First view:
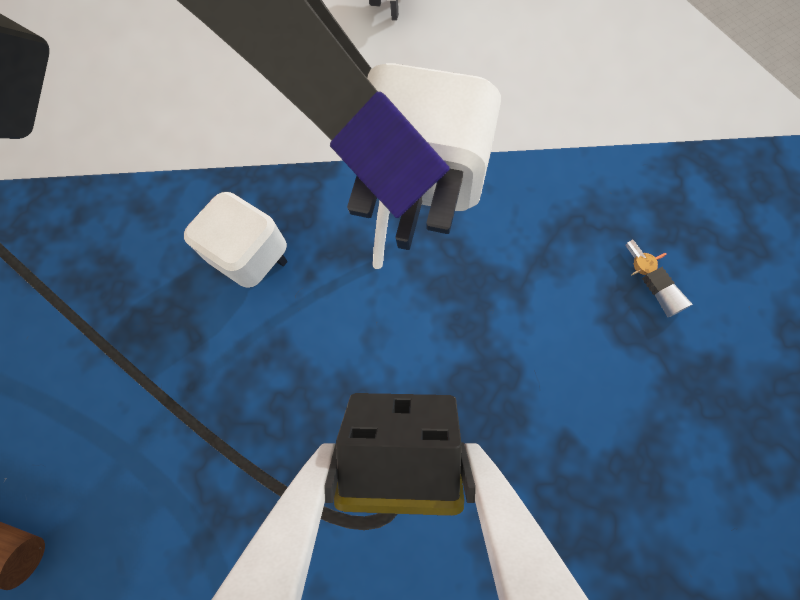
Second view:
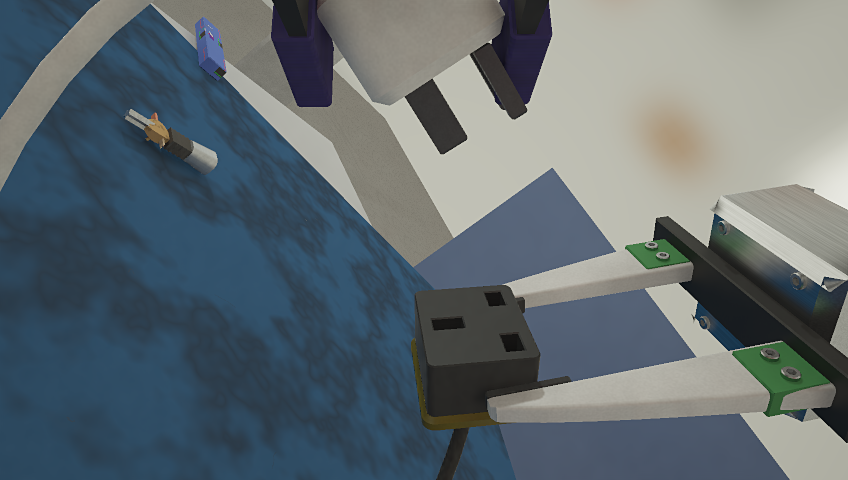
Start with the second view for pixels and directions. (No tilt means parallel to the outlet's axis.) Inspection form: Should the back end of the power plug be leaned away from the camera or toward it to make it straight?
The back end should be leaned 7° toward the camera.
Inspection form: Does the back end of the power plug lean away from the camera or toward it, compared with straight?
The back end leans 7° away from the camera.
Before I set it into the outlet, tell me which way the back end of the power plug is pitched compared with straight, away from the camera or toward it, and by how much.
Away from the camera by 7°
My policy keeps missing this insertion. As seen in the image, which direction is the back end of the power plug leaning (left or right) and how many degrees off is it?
Left, 33 degrees
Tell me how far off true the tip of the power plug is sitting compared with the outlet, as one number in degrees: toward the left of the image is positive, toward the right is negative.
-33°
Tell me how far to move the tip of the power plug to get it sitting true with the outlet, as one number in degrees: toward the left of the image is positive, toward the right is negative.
33°
